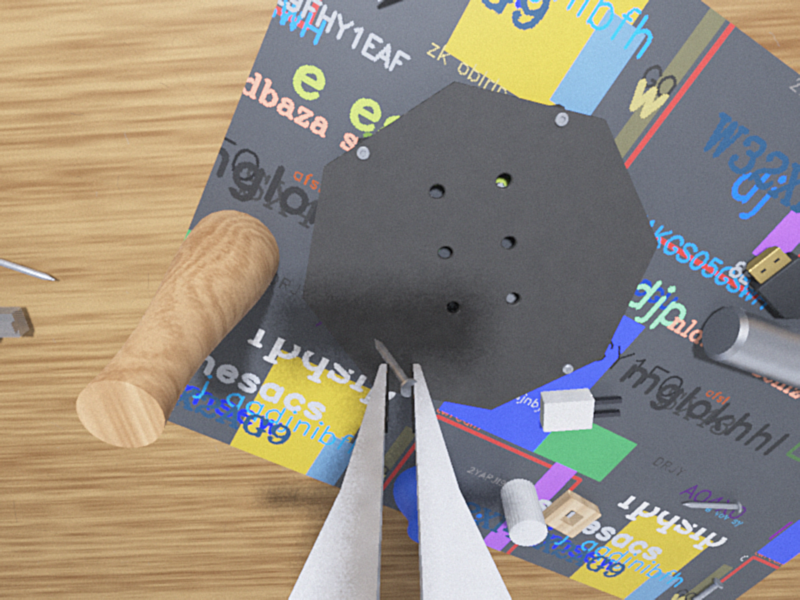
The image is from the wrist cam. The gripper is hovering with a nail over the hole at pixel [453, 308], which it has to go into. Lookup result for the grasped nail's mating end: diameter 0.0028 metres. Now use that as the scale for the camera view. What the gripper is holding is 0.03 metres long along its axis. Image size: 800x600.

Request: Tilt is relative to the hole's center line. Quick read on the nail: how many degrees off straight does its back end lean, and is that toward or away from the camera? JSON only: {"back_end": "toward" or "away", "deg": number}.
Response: {"back_end": "away", "deg": 2}

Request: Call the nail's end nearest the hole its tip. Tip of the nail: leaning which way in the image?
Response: Left

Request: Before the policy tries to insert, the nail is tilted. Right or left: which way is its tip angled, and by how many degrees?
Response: Left, 23 degrees

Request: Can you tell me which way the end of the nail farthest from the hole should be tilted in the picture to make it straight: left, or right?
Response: Left

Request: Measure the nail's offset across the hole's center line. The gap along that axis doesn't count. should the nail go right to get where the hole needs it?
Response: yes

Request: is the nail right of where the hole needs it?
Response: no

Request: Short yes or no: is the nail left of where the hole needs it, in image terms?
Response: Yes

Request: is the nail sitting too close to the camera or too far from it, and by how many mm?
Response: too close to the camera, 9.2 mm

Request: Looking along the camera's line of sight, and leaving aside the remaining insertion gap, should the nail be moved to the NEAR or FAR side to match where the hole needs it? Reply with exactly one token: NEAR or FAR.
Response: FAR

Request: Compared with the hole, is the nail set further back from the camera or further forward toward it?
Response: Further forward
